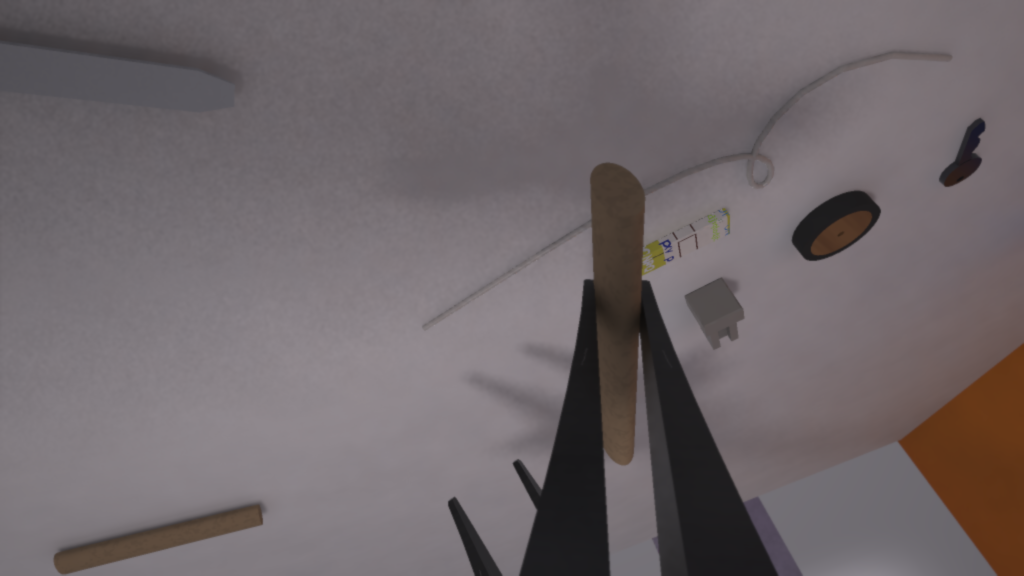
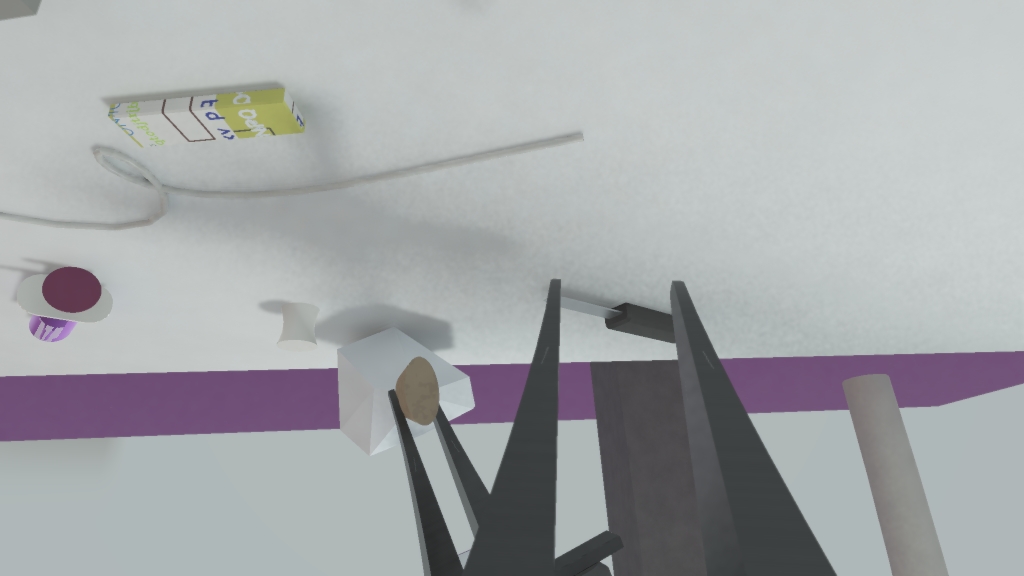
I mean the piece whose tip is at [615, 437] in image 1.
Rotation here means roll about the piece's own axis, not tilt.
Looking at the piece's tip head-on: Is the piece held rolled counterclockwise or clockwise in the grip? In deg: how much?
14° clockwise

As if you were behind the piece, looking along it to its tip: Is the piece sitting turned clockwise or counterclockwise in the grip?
Counterclockwise

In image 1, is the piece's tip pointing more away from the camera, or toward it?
Away

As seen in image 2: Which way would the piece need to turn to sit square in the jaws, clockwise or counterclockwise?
Counterclockwise

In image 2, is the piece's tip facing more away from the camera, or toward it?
Toward
